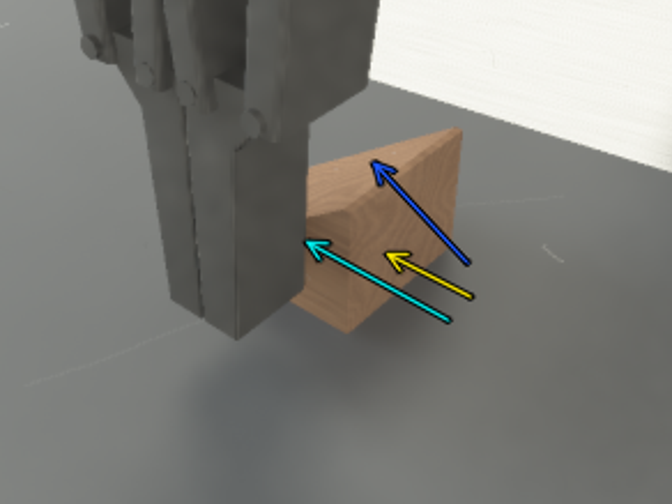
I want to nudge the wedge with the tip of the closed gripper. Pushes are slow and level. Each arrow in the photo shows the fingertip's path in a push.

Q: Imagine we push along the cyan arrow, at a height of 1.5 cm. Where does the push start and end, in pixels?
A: From [448, 320] to [307, 242]

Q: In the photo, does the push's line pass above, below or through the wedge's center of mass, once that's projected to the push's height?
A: Below it

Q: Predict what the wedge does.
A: It slides, and turns clockwise by about 25° (seen from above).
